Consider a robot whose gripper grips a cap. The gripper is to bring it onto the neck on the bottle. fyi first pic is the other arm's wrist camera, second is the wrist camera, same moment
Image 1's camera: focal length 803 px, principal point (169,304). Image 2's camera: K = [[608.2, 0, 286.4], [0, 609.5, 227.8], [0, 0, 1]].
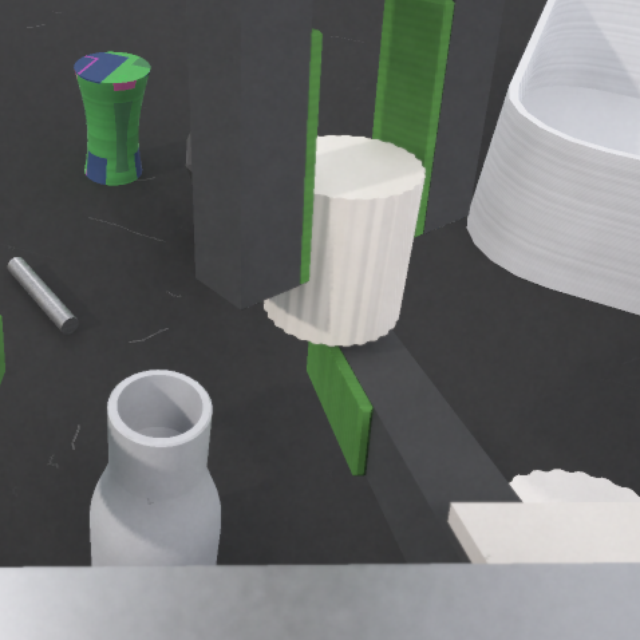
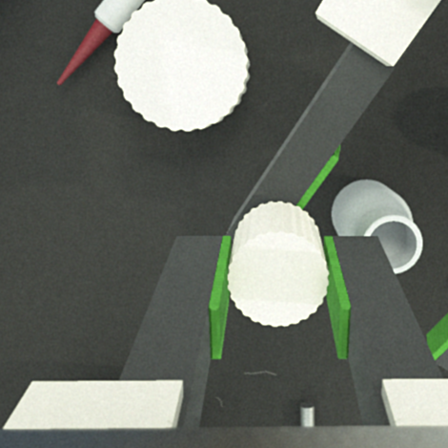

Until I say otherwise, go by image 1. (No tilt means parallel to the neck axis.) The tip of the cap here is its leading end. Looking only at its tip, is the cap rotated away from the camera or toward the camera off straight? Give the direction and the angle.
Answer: Toward the camera, 4.1°
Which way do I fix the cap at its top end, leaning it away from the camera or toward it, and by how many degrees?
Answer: Toward the camera, 4.1°
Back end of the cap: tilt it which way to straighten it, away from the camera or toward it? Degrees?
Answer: Toward the camera, 4.1°
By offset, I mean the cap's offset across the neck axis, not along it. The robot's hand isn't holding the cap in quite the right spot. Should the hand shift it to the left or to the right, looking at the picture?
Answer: It should shift it to the left.
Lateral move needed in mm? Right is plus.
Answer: -25.6 mm
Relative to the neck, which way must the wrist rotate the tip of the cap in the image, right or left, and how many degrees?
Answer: Left, 3.5 degrees
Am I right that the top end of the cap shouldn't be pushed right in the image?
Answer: No
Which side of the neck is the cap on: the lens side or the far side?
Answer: the far side
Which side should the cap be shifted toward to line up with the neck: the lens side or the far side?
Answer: the lens side
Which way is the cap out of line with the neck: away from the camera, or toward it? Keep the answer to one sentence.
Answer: It is out of line away from the camera.
